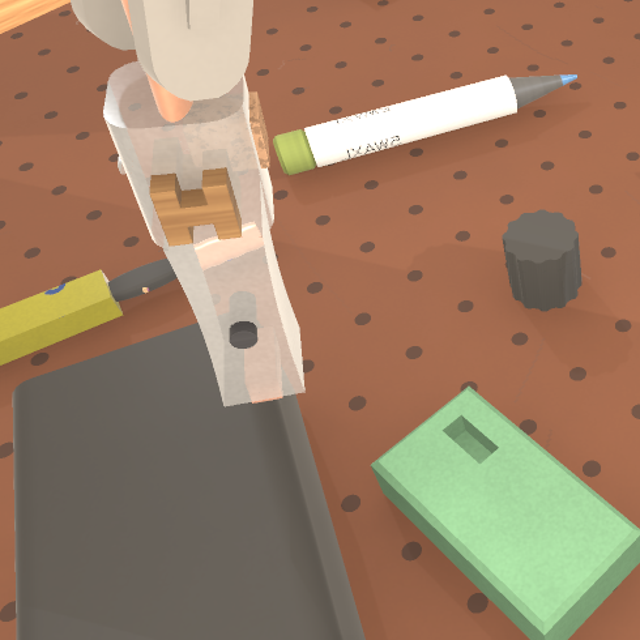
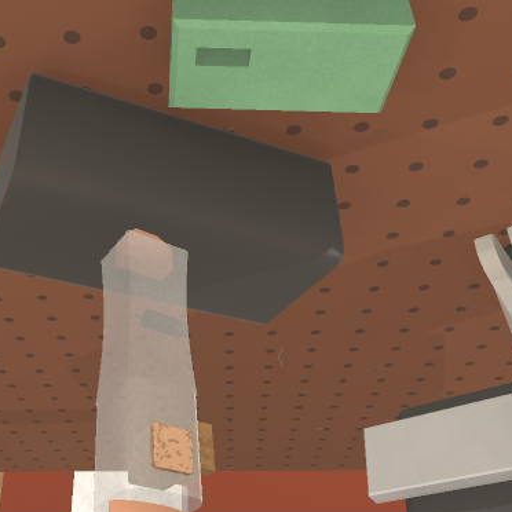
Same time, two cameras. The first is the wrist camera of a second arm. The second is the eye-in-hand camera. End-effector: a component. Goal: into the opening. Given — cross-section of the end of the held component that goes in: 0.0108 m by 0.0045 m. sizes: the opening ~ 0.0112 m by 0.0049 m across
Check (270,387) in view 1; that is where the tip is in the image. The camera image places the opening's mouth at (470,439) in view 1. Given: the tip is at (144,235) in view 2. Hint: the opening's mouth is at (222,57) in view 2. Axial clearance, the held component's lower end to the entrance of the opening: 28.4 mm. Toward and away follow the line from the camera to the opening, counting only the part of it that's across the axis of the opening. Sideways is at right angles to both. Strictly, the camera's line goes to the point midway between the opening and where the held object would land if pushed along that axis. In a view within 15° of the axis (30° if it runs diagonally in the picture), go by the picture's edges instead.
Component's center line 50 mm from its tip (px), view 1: (190,133)
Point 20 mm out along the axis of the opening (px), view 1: (453,378)
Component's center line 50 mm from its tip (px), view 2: (146,468)
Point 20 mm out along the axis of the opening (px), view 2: (226,129)
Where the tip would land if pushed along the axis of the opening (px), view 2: (147,134)

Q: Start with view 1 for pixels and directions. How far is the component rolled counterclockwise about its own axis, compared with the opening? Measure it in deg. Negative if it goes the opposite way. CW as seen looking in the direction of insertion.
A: -29.6

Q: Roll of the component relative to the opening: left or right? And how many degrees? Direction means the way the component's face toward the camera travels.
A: Left, 29.6°
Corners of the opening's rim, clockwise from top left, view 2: (196,47), (251,49), (248,67), (195,65)

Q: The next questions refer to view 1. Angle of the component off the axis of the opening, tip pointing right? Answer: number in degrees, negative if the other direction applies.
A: -6.9
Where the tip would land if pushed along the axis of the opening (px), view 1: (318,474)

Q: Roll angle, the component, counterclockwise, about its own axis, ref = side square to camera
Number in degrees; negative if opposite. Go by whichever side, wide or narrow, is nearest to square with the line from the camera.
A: -10.3
